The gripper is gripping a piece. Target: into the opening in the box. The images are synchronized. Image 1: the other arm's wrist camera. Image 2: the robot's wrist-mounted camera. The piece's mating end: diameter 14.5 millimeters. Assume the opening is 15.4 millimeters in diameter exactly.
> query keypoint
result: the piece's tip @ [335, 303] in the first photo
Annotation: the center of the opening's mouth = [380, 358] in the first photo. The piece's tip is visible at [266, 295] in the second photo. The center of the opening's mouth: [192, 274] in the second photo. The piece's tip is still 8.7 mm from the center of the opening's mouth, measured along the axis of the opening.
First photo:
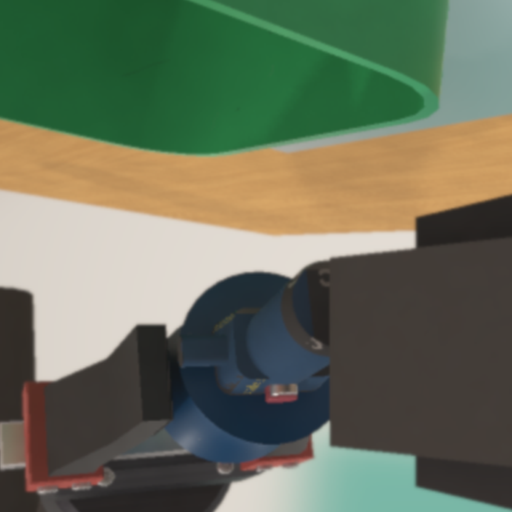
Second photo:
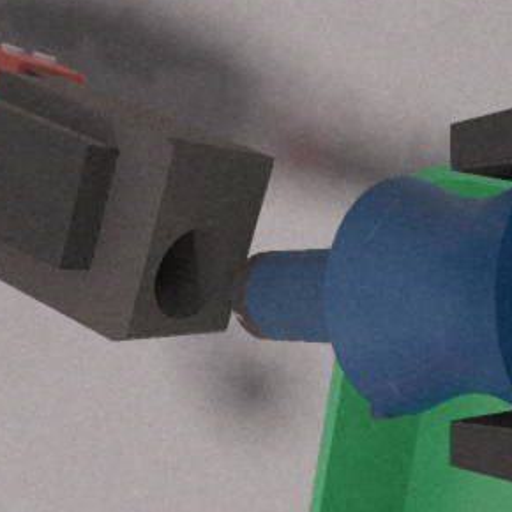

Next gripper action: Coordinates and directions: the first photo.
Tilt the piece's tail end 15 deg toward the top of the picture and 21 deg nearer to the camera, pivoting on its tip. Shift the piece 8 mm toward the bottom of the picture. Then guide it straight in.
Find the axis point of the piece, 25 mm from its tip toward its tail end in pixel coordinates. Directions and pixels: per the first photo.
[282, 345]
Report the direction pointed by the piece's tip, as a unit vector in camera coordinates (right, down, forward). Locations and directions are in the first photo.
[0.47, -0.25, -0.85]
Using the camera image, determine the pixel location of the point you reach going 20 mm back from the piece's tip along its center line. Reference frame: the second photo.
[351, 296]
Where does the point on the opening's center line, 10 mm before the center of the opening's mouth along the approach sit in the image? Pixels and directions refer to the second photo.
[239, 296]
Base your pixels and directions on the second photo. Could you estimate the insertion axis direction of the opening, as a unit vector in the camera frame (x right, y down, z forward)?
[-0.85, -0.38, 0.37]
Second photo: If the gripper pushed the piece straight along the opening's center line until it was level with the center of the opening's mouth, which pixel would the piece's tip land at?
[225, 276]
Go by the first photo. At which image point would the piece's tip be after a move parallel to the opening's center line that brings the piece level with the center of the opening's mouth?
[378, 301]
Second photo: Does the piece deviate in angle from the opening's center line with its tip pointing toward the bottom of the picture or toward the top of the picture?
down
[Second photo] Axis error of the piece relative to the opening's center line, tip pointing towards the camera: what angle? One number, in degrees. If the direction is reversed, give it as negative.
-21
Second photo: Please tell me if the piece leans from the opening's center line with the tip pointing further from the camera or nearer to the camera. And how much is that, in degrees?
further, 21 deg
